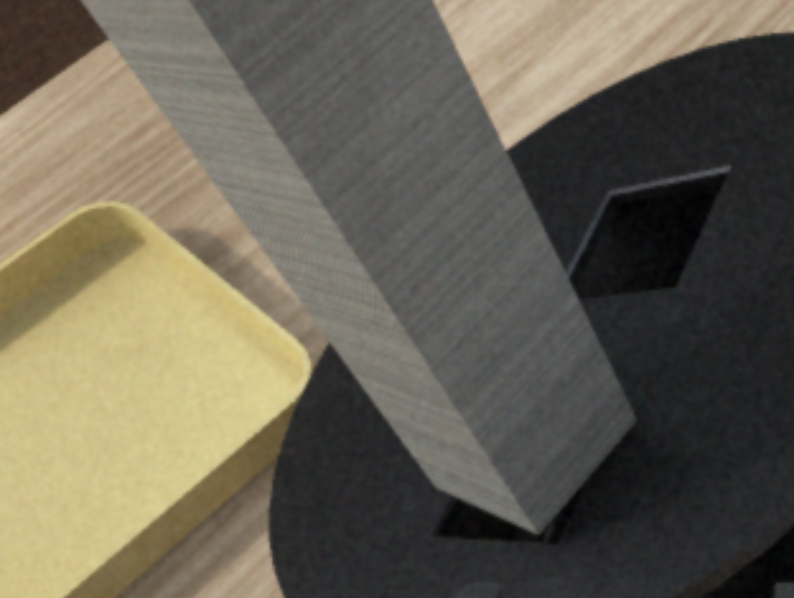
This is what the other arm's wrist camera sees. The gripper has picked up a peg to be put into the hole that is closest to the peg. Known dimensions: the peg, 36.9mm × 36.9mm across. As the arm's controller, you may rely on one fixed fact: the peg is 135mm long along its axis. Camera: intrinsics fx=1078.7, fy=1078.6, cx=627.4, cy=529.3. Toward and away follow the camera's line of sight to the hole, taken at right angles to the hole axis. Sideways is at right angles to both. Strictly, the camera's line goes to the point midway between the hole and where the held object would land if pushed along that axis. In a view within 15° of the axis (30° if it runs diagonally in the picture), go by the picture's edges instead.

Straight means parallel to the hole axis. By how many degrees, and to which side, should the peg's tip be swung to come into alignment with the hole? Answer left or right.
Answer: 10 degrees, right
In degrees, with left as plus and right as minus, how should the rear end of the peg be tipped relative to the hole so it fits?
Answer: +10°
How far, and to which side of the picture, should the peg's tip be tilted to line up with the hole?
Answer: 10° to the right
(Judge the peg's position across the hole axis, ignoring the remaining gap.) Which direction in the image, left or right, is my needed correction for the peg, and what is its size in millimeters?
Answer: Left, 3 mm
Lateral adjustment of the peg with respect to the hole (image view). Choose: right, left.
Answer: Left
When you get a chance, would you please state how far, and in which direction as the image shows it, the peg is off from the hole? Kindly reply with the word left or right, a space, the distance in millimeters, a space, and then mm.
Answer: right 3 mm
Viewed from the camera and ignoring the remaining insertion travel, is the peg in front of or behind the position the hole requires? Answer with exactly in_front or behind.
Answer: in_front
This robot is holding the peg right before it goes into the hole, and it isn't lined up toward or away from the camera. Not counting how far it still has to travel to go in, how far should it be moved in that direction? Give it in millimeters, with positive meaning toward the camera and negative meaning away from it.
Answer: -7 mm
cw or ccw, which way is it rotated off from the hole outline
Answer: cw
